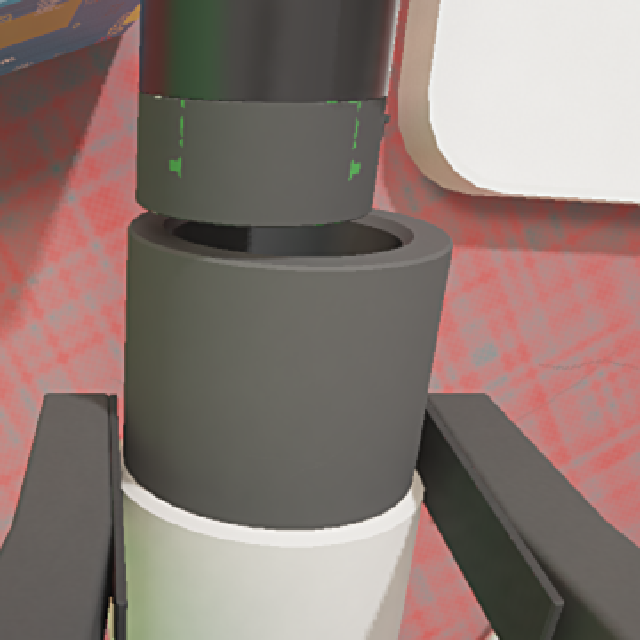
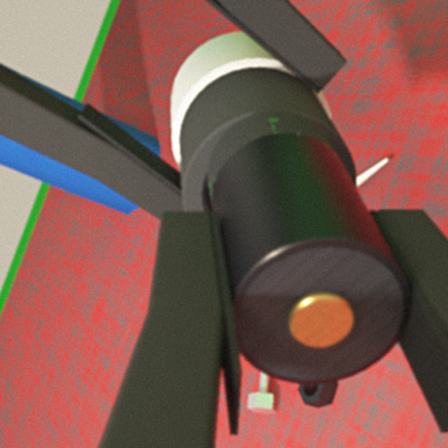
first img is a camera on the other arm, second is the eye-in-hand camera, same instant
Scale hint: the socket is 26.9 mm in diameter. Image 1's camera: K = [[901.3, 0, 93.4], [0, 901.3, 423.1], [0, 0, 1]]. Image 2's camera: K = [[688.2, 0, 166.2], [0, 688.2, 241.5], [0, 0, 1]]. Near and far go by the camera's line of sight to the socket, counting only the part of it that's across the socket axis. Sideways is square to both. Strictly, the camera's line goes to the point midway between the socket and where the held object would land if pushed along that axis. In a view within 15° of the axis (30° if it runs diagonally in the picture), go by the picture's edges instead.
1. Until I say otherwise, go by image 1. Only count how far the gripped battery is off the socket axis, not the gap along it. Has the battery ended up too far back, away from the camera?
No

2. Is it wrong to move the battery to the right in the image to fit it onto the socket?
No

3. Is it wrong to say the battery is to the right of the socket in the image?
Yes

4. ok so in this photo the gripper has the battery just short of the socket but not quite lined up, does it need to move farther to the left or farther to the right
farther to the right
